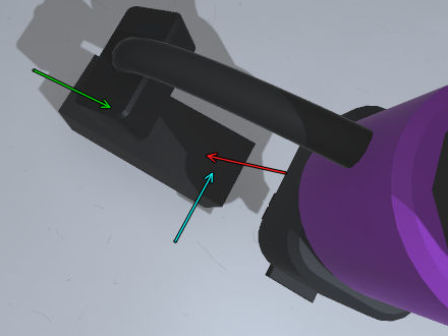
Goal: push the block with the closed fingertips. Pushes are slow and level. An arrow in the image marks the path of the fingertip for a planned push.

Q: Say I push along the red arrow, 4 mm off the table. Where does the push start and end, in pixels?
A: From (285, 172) to (207, 155)

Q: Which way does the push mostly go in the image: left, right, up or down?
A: left

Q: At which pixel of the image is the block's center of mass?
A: (153, 135)

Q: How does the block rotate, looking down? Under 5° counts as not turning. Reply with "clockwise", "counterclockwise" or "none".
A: none
